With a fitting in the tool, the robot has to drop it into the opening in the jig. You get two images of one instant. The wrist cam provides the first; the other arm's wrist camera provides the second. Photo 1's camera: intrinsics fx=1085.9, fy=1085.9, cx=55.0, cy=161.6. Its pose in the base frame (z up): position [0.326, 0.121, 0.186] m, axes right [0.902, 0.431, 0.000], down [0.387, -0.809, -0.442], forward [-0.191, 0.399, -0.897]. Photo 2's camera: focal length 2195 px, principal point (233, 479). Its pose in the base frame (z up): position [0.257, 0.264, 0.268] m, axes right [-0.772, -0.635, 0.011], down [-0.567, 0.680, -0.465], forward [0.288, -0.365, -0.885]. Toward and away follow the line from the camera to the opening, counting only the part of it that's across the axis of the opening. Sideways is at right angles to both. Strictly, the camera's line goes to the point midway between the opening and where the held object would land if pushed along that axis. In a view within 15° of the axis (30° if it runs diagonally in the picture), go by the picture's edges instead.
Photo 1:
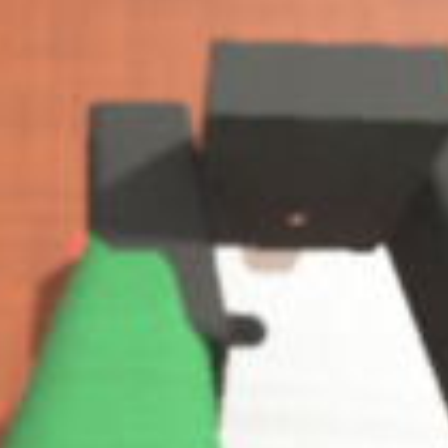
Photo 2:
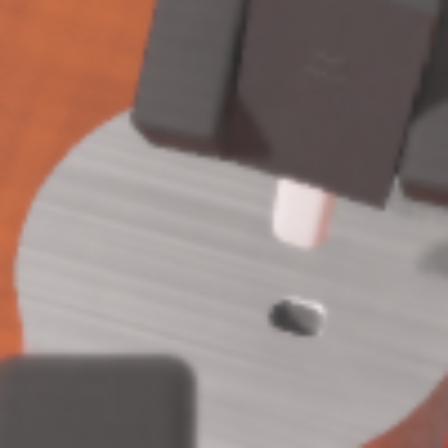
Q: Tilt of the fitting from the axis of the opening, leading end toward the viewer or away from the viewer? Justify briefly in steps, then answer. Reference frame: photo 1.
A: If it were straight, the fitting would be seen about 24° from end-on
It's seen about 19° from end-on
Its upper end leans 24 - 19 = 5° toward the viewer, so its leading end points away from the viewer
=> Away
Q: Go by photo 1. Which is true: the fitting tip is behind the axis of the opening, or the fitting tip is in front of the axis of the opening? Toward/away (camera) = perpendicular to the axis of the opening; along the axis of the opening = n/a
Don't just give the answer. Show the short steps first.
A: Photo 1: leading end at (268, 261), opening at (240, 329)
Photo 2: leading end at (299, 234), opening at (297, 316)
Let g be the gap along the axis, d the offset away from photo 1's camera, and s the offset to the right in photo 1
s ≈ -0.5 mm
In photo 1 it looks 7.1 mm out along the axis: 0.34 g + 0.94 d + 0.01 s = 7.1
In photo 2 it looks 8.2 mm out along the axis: 0.53 g - 0.66 d + 0.53 s = 8.2
Solving: g = 17.5 mm, d = 1.2 mm
=> Behind
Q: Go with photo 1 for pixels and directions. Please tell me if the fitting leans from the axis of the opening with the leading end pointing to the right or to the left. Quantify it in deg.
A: 2° right
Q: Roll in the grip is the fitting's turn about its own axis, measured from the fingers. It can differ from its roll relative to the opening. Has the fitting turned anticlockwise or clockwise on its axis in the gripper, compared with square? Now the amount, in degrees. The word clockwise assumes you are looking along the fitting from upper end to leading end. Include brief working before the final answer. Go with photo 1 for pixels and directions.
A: Across its leading end, its midline runs from (244, 259) to (292, 262)
Square in the fingers, that would run from (244, 261) to (292, 260)
So it's rolled about 4° clockwise
=> 4° clockwise
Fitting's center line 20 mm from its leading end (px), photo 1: (295, 183)
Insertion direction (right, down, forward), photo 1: [0.00, 0.44, 0.90]
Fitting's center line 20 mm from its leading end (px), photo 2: (325, 103)
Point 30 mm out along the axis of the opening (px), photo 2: (308, 147)
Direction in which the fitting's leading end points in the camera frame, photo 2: [-0.10, 0.50, 0.86]
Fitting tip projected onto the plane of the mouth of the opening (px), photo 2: (292, 327)
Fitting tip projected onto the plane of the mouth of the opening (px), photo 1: (240, 318)
